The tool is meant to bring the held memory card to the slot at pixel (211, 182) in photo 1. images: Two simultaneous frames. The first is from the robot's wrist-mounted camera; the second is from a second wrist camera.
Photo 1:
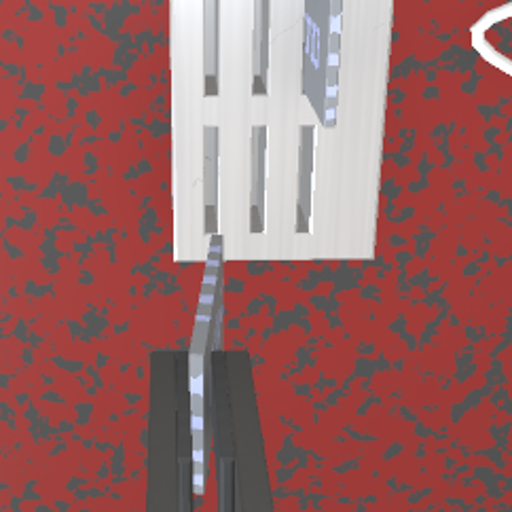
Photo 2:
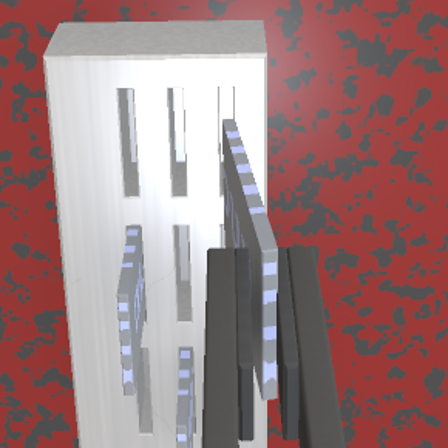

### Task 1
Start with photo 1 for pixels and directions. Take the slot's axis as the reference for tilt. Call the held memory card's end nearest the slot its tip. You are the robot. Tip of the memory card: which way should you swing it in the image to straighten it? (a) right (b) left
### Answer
b

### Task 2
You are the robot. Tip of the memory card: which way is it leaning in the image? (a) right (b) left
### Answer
a

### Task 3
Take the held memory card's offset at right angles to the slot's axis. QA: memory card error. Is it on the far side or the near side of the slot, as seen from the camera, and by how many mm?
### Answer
Far side, 8.9 mm

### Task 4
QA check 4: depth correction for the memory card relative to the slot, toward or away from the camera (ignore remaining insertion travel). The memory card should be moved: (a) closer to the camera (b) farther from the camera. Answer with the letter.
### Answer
a

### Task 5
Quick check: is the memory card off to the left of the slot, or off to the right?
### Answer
It's off to the left.

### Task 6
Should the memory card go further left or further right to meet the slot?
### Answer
right
